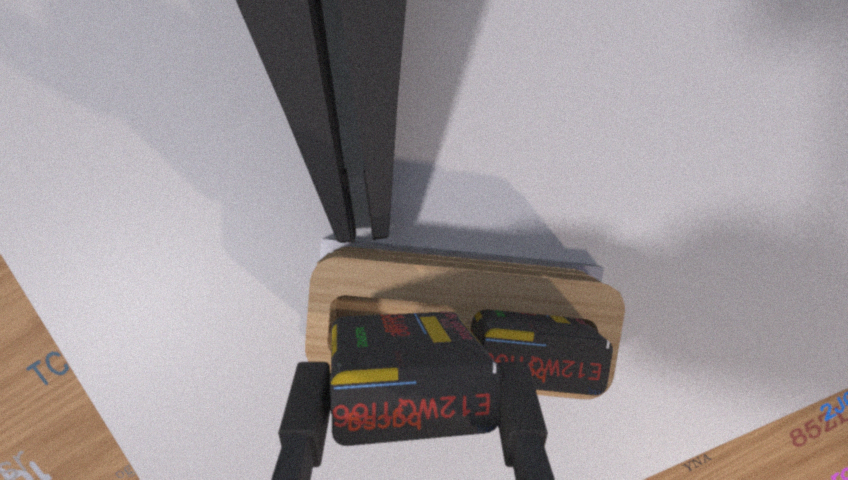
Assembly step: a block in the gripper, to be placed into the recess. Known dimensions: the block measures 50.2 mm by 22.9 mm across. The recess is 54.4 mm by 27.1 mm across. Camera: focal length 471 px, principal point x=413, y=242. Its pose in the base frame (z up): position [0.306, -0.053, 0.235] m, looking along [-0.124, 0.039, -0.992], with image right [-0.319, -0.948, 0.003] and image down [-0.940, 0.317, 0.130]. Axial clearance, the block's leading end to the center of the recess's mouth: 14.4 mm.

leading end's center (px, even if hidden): x=396, y=341
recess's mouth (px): x=392, y=331
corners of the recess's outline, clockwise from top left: x=330, y=293, x=459, y=306, x=452, y=367, x=325, y=355
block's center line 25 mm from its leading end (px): x=406, y=367
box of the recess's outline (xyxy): [325, 293, 459, 367]
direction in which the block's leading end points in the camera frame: [-0.16, -0.16, 0.97]
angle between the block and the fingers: 25 deg
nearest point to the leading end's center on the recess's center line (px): x=390, y=342
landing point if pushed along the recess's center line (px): x=397, y=329
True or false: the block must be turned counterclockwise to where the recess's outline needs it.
False
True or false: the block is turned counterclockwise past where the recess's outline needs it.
True
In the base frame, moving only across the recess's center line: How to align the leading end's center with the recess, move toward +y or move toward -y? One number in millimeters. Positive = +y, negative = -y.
+2.4
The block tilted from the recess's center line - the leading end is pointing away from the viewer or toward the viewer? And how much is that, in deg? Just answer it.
1 deg toward
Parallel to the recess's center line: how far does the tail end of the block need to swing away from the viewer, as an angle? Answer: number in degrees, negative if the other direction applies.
-1
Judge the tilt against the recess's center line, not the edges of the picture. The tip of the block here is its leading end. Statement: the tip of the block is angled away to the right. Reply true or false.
false
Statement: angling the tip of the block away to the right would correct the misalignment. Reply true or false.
true
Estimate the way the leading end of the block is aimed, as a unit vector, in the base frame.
[0.08, 0.14, -0.99]
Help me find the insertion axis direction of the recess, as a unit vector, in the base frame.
[0.00, 0.00, -1.00]
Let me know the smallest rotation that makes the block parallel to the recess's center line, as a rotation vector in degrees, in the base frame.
[-8, 5, 0]
